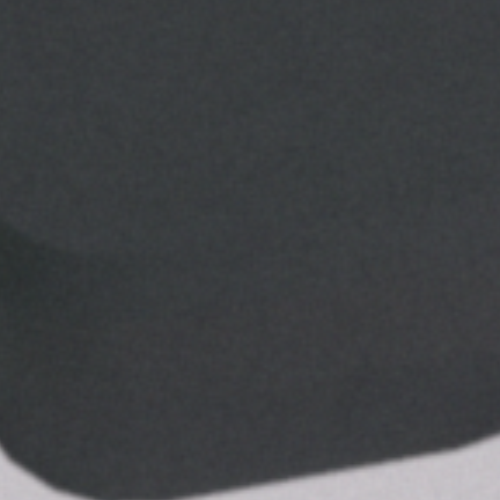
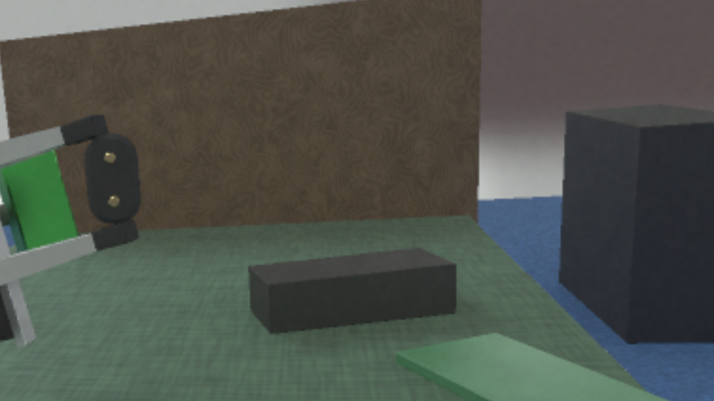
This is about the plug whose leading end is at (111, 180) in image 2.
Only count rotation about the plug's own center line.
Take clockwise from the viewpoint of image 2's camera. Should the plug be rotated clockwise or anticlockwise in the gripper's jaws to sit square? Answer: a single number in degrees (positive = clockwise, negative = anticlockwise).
-11

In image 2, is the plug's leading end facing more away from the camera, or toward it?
toward

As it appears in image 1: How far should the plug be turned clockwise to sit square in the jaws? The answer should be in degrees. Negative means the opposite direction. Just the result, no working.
11

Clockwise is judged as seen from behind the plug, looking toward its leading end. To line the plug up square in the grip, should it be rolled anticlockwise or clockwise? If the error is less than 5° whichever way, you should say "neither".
clockwise

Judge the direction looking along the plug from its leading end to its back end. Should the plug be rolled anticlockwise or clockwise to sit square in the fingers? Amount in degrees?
anticlockwise, 11°
